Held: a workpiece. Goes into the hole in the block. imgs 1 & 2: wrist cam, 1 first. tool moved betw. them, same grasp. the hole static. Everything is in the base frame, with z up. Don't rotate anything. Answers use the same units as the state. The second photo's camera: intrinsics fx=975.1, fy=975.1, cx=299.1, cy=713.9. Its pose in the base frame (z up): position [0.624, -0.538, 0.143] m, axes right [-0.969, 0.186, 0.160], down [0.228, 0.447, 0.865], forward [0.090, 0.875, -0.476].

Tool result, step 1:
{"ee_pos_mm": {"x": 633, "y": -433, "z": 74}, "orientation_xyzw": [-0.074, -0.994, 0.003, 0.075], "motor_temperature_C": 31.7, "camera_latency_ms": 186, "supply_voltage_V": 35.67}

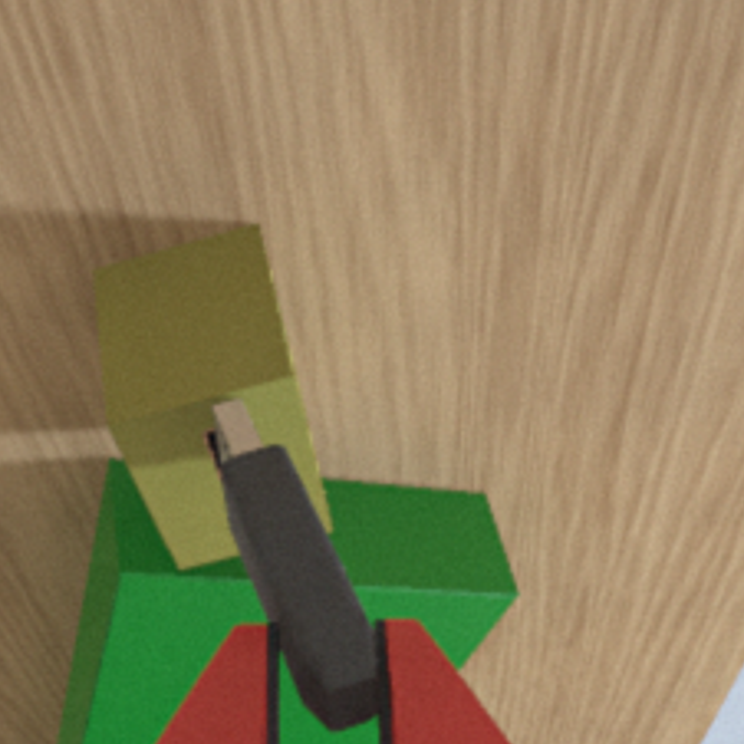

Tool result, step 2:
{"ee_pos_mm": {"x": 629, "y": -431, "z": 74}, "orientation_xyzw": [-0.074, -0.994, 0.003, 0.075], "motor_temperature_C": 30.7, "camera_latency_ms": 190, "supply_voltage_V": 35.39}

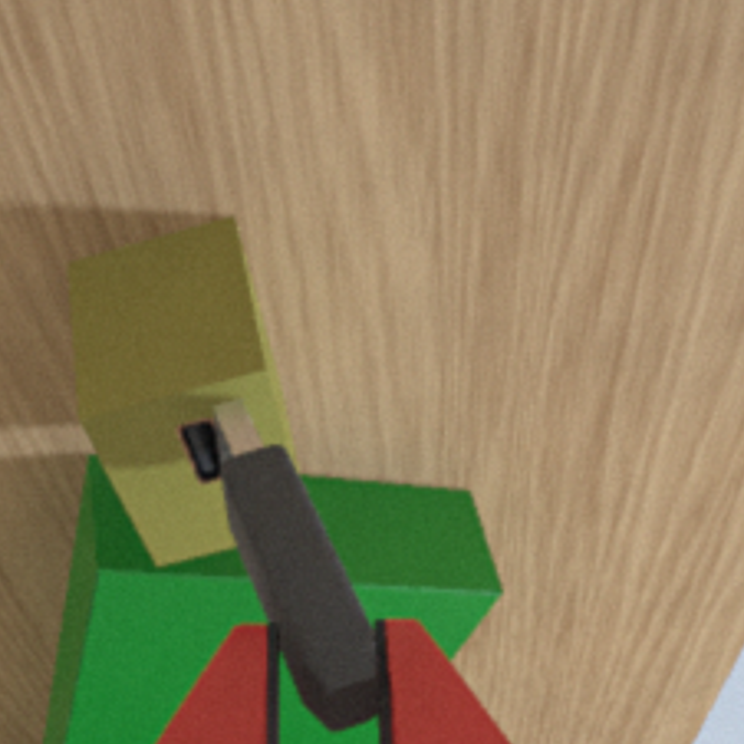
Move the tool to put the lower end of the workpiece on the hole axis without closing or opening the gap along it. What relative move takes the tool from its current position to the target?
{"x": 5, "y": 3, "z": 0}
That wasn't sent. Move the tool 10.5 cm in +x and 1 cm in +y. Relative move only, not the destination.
{"x": 105, "y": 10, "z": 0}
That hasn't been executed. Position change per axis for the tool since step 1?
{"x": -4, "y": 2, "z": 0}
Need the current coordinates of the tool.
{"x": 629, "y": -431, "z": 74}
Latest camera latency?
190 ms
